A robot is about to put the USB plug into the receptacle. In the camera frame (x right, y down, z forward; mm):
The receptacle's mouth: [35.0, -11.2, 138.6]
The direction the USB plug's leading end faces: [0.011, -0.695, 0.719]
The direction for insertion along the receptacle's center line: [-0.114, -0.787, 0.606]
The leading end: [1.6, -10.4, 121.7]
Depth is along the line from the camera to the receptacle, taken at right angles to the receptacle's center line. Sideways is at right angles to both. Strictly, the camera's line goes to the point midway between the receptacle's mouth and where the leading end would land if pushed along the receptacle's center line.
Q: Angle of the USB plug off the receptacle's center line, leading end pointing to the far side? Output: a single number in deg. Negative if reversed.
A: 10

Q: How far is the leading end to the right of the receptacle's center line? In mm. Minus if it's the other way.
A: -29.4

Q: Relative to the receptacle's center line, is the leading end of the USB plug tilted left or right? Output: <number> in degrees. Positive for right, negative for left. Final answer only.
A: 5

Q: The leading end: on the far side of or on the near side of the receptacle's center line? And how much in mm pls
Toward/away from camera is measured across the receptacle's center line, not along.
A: Near side, 22.0 mm
